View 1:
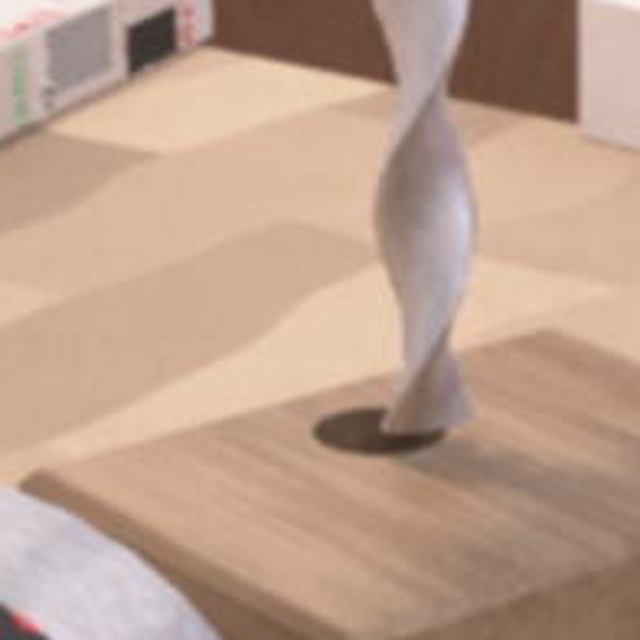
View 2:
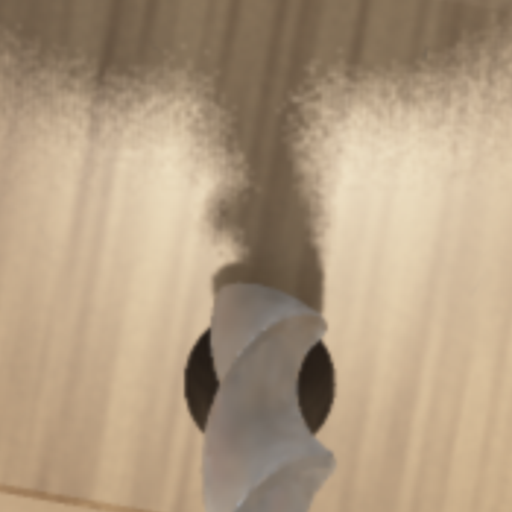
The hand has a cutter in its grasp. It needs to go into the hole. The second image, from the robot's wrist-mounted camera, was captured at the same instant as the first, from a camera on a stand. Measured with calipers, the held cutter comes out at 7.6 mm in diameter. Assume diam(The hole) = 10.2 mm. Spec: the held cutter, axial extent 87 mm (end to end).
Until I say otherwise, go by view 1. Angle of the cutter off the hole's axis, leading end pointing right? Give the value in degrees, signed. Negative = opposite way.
0

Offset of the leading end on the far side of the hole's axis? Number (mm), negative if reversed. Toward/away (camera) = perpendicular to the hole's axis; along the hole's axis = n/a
-4

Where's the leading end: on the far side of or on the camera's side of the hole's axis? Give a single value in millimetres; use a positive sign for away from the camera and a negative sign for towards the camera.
-4
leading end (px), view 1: (428, 422)
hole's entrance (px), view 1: (379, 430)
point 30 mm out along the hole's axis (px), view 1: (369, 47)
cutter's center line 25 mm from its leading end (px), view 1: (421, 99)
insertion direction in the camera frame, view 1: [-0.06, 0.91, 0.41]
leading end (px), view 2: (269, 314)
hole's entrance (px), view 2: (259, 383)
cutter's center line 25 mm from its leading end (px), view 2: (269, 496)
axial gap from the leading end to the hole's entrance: 2 mm
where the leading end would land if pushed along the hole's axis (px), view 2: (269, 300)
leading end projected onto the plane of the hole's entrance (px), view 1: (429, 450)
